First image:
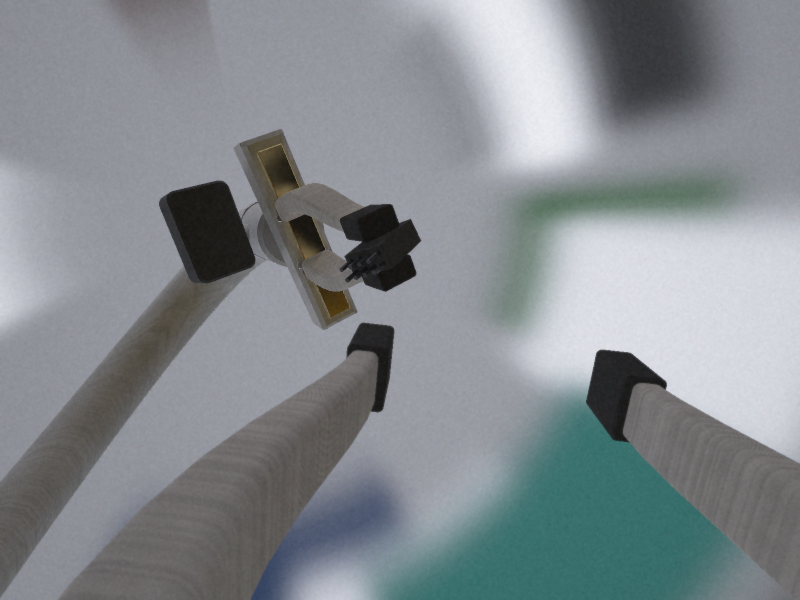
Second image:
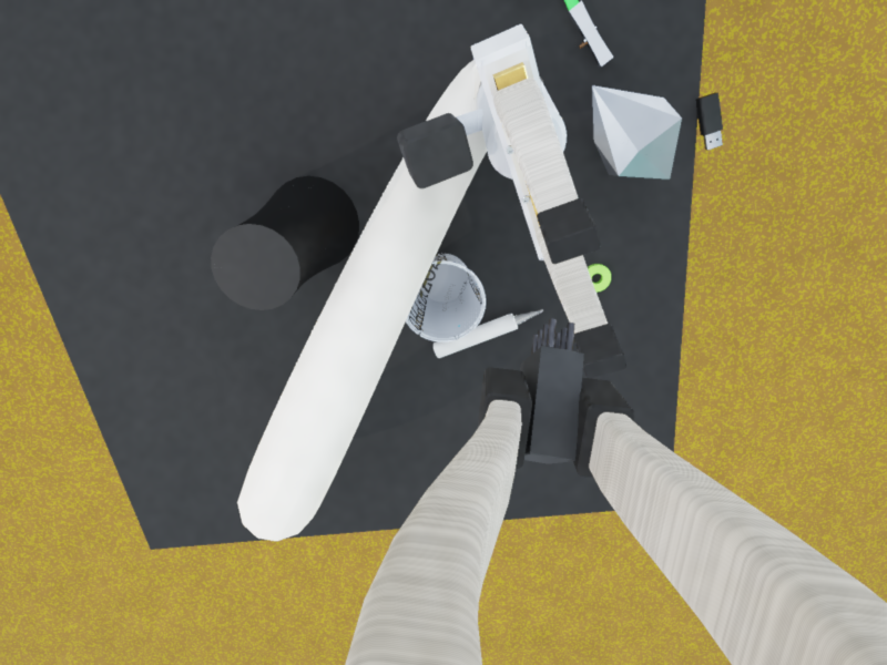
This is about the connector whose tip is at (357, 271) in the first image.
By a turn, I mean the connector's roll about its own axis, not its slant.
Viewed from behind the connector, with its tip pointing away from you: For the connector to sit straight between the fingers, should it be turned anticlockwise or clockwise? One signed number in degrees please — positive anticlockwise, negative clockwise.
6.3
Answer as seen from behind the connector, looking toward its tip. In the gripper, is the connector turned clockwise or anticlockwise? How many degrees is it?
6.3° clockwise
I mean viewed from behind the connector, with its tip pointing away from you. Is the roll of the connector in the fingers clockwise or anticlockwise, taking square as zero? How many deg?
6.3° clockwise
